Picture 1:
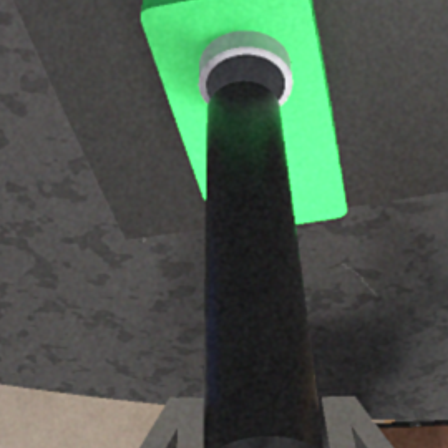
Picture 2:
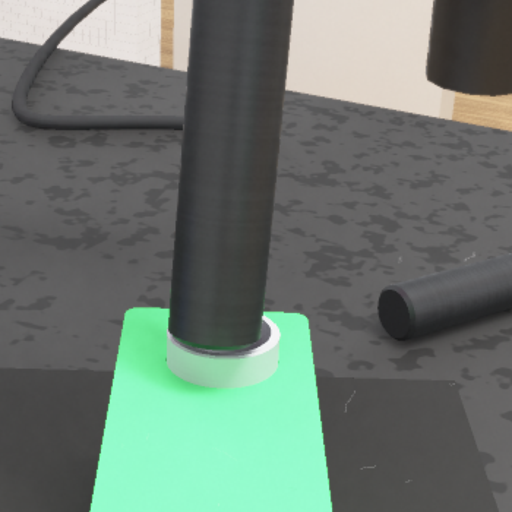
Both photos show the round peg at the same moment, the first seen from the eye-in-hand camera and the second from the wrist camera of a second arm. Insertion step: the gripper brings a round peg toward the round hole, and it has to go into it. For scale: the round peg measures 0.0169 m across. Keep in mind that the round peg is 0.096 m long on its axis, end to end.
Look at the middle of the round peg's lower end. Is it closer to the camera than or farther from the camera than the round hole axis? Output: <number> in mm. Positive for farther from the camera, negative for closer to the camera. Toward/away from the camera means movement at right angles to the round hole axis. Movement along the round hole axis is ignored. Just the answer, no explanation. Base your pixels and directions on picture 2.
-6.0
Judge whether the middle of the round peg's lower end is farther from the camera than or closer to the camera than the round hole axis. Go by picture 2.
closer
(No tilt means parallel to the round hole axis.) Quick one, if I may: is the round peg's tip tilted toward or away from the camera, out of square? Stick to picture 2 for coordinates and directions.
Toward
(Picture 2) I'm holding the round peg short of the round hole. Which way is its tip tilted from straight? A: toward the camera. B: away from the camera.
A
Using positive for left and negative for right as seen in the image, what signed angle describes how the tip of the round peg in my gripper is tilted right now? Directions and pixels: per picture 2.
2.7°
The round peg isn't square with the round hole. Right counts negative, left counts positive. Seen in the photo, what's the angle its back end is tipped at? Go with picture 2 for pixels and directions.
-2.7°
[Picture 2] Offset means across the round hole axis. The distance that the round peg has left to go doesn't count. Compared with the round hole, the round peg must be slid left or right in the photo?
Right
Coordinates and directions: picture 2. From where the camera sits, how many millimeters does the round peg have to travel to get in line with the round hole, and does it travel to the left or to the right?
1.7 mm, to the right
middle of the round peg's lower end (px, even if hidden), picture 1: [243, 110]
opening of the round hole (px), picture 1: [245, 85]
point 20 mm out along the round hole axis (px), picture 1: [248, 148]
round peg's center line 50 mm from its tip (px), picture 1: [252, 257]
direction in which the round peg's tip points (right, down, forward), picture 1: [0.00, -0.53, 0.85]
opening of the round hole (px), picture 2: [223, 330]
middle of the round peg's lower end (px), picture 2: [214, 337]
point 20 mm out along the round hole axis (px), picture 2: [227, 231]
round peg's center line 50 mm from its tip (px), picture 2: [238, 59]
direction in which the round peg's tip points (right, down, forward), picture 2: [-0.12, 0.95, 0.28]
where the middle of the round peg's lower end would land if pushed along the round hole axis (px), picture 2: [213, 345]
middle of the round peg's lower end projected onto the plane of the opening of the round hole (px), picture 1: [243, 106]
